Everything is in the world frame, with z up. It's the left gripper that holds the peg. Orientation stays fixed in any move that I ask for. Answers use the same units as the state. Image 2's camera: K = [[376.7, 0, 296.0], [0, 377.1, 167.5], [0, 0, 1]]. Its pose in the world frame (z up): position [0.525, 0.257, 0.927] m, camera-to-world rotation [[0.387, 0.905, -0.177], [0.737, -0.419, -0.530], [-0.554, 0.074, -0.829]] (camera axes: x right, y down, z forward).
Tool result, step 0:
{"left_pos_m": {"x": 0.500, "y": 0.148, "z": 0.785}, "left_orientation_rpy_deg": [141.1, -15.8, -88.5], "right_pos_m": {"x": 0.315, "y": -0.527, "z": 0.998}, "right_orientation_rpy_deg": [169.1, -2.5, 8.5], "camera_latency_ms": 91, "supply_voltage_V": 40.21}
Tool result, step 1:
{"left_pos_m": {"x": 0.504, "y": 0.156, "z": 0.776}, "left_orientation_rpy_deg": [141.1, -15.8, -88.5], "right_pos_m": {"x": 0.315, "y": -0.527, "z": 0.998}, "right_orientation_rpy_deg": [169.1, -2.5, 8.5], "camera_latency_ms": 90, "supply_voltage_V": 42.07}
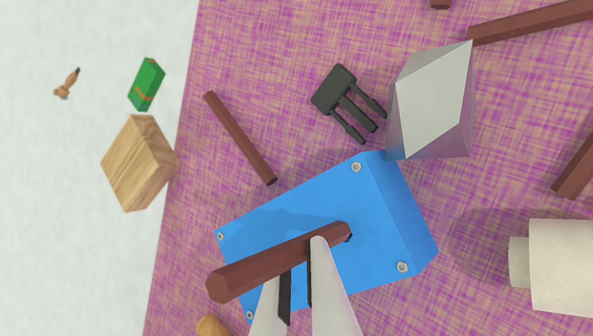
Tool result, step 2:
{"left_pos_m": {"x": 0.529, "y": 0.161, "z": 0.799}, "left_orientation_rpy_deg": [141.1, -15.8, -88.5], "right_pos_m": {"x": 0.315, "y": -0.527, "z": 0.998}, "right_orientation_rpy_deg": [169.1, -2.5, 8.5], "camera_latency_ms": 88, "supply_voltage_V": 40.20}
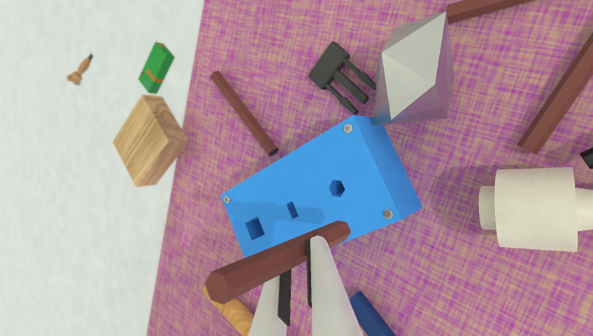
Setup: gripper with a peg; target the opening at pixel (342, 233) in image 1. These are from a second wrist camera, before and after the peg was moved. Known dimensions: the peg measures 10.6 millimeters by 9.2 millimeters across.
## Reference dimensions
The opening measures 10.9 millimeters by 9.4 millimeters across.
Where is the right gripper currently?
{"x": 0.315, "y": -0.527, "z": 0.998}
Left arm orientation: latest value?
[141.1, -15.8, -88.5]
